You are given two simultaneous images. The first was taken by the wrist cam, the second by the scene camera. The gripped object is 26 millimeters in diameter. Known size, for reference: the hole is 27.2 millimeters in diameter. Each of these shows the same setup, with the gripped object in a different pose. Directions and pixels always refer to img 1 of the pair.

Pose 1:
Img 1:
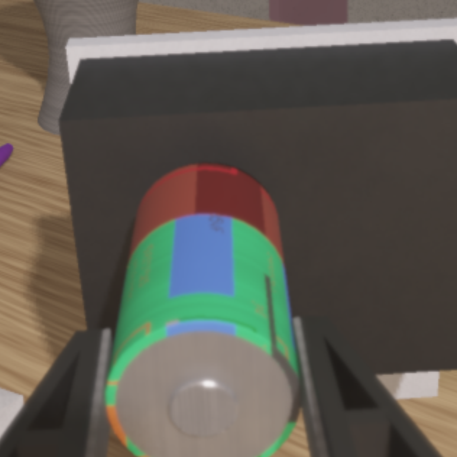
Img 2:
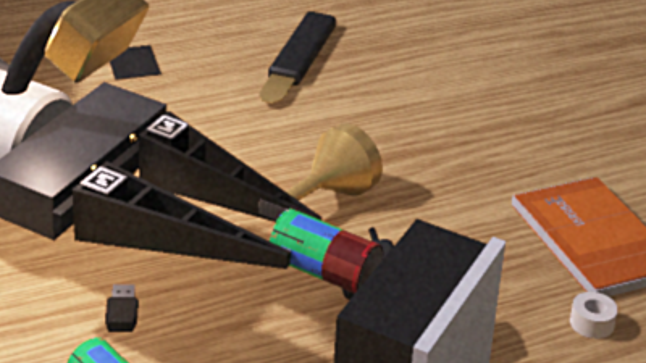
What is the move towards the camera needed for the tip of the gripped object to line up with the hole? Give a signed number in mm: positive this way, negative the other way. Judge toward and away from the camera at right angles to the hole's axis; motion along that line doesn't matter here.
-5.0

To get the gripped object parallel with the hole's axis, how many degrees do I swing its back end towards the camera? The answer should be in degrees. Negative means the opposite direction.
0
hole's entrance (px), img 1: (207, 226)

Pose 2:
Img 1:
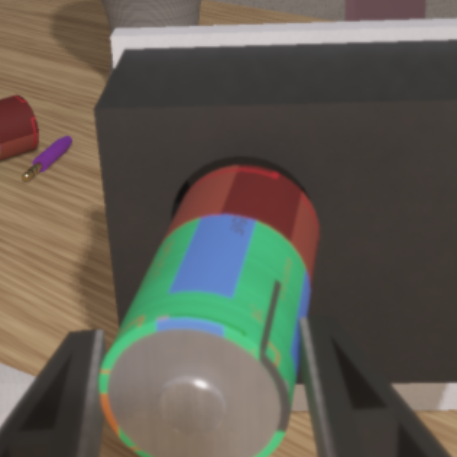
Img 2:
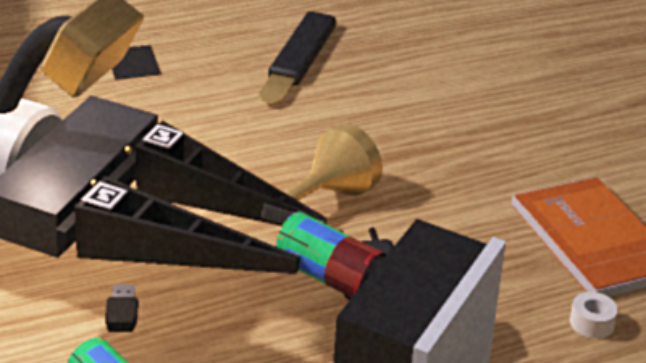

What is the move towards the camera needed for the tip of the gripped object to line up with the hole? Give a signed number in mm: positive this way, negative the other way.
-2.3
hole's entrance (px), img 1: (242, 221)
